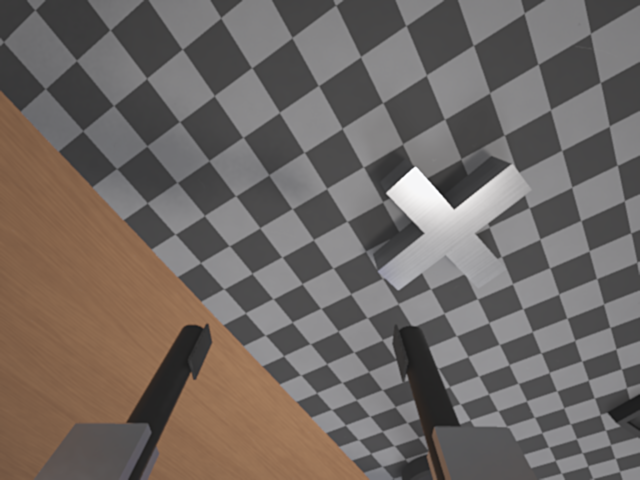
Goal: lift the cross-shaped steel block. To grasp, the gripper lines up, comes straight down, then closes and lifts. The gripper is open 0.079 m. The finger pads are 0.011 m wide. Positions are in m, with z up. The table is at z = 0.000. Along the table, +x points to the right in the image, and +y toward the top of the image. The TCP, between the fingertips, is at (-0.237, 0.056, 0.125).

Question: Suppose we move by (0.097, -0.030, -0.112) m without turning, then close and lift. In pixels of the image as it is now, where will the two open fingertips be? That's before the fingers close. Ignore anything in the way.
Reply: (384, 263) and (484, 264)

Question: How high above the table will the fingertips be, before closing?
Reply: 0.013 m

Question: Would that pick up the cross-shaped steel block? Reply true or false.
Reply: false
